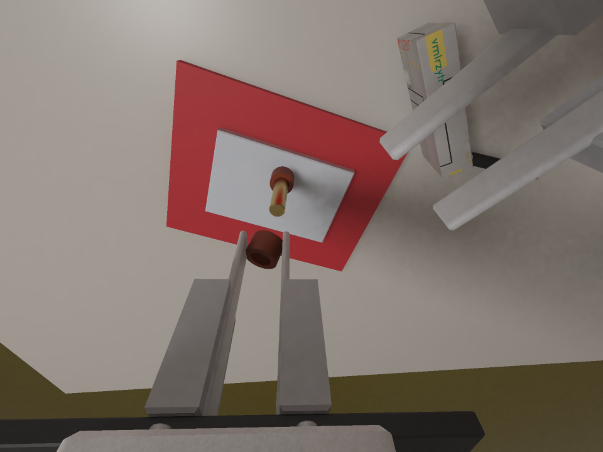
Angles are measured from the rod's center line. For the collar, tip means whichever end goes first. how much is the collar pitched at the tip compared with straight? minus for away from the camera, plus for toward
+18°
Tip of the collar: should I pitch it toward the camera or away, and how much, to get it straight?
Away, 18°
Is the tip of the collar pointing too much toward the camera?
Yes
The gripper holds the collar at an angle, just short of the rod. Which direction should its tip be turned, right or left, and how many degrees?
Left, 12 degrees
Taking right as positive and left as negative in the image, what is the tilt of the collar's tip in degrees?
12°
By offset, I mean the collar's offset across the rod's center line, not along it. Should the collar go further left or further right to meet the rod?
right
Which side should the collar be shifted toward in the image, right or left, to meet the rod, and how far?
Right, 1.4 mm
